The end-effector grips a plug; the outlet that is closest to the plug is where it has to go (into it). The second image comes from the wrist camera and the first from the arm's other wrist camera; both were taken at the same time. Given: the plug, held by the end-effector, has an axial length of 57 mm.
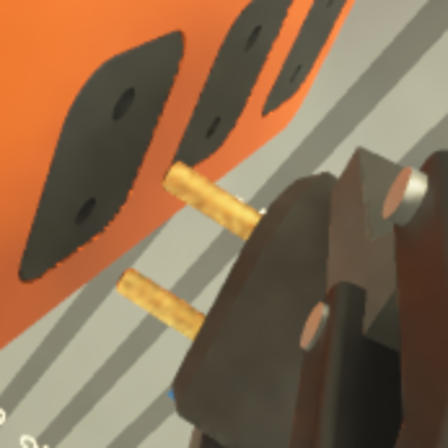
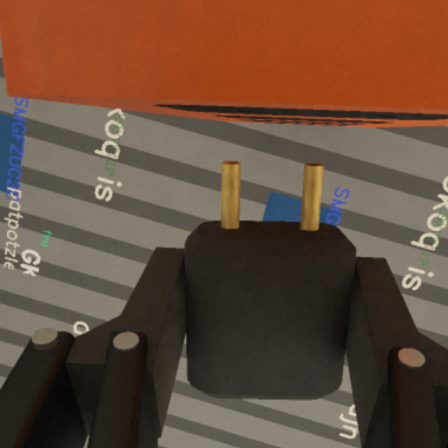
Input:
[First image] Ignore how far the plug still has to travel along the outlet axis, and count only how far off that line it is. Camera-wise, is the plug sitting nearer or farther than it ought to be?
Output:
farther

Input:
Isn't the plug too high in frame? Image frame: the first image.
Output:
No

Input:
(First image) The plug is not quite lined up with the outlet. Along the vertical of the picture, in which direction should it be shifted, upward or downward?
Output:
Upward

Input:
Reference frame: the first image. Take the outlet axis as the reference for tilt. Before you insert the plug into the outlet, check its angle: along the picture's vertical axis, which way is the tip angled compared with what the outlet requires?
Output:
Down

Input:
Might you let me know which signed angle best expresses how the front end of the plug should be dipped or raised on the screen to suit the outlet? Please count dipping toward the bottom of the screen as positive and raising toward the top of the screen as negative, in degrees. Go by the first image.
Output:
-2°

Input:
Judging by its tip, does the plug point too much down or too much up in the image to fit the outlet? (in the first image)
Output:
down
